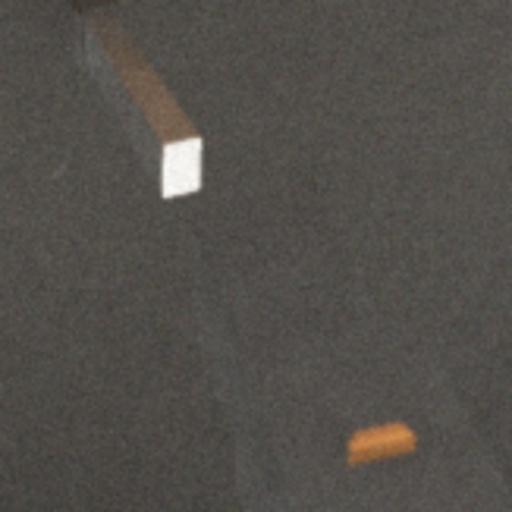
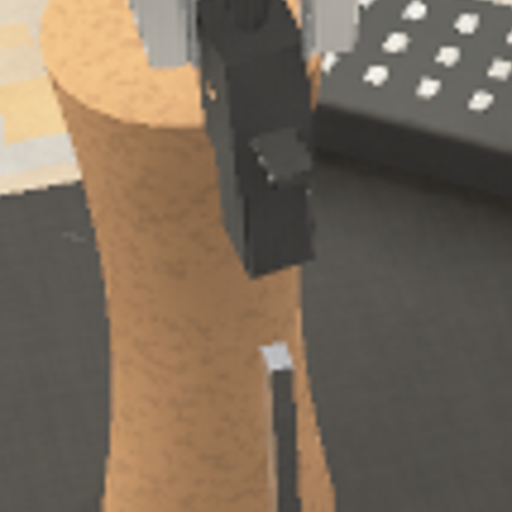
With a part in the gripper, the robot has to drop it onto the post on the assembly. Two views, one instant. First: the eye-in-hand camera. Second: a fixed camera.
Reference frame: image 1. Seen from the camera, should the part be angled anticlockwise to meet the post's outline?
No

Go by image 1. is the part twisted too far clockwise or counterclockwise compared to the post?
counterclockwise

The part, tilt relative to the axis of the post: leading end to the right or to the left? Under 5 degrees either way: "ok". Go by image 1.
ok

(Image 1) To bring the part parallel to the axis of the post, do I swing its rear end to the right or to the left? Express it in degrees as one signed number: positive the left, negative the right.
-1

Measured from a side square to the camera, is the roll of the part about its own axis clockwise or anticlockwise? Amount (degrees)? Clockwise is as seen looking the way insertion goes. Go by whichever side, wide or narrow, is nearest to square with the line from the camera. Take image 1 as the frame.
clockwise, 19 degrees

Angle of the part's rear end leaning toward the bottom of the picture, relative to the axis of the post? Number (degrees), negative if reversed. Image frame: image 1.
6

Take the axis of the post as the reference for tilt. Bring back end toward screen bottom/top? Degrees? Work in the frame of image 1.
Toward screen top, 6°

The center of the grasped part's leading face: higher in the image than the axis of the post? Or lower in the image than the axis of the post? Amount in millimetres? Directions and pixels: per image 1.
higher, 1.6 mm
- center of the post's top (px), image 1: (181, 168)
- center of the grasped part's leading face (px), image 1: (251, 259)
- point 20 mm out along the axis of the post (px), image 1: (231, 245)
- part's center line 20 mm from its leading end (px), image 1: (306, 383)
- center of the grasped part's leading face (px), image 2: (268, 241)
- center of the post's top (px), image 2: (277, 356)
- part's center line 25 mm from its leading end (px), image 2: (259, 144)
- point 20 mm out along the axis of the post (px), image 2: (272, 274)
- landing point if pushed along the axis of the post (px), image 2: (274, 350)
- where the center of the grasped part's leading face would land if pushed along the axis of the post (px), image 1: (182, 154)

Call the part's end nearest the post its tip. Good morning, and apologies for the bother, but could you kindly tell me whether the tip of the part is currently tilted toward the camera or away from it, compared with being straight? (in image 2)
Away

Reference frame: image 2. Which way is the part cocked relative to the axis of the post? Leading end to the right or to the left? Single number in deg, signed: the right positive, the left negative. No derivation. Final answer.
1
